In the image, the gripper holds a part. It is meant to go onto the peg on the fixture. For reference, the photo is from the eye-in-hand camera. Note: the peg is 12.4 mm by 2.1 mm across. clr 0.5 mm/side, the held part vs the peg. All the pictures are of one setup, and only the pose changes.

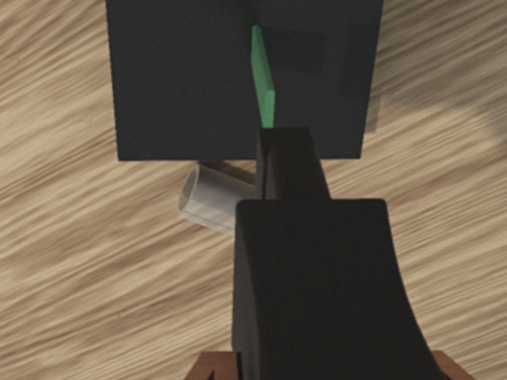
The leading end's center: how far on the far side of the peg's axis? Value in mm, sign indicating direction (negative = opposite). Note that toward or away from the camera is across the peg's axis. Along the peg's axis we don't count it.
0

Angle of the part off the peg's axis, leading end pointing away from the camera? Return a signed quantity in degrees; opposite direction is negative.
0
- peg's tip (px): (269, 113)
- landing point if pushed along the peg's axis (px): (269, 113)
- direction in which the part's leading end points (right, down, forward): [0.00, -0.57, 0.82]

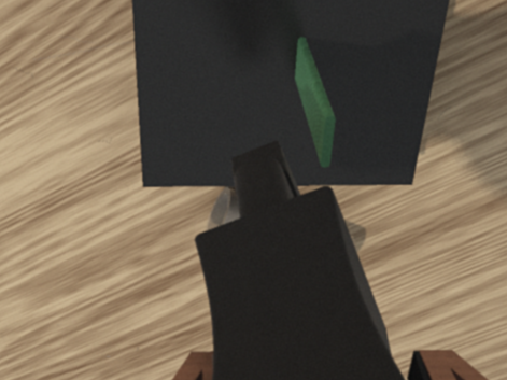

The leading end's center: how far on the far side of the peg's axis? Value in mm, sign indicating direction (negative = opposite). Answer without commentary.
6

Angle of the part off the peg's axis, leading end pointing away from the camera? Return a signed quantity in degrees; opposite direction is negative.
4
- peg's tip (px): (327, 142)
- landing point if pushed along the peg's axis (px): (270, 182)
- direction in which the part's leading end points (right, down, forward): [-0.01, -0.50, 0.87]

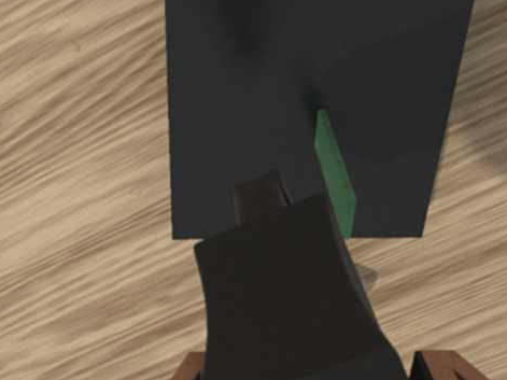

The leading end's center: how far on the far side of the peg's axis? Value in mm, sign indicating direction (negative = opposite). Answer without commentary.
-11

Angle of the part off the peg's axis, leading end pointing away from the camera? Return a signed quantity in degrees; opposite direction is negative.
12
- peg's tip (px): (349, 218)
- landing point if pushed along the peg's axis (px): (269, 198)
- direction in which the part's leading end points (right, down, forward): [0.01, -0.38, 0.93]

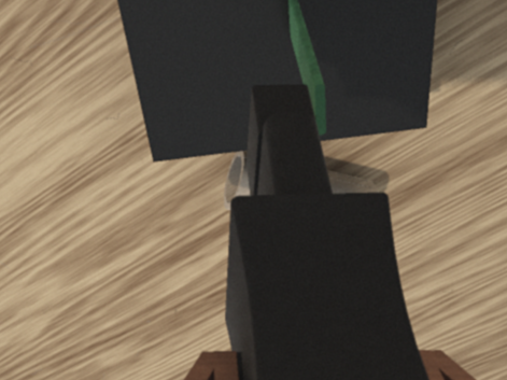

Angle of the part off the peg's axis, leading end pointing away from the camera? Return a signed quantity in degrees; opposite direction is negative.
-7
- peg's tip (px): (320, 110)
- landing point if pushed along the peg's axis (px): (273, 113)
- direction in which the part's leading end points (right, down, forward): [-0.03, -0.72, 0.69]

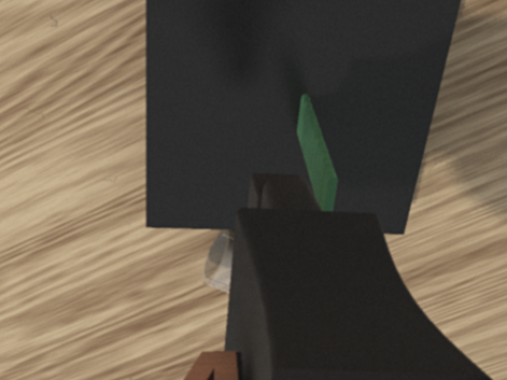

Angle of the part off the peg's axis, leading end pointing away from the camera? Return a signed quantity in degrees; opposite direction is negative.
10
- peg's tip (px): (329, 201)
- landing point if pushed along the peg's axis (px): (269, 208)
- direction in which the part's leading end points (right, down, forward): [-0.02, -0.38, 0.93]
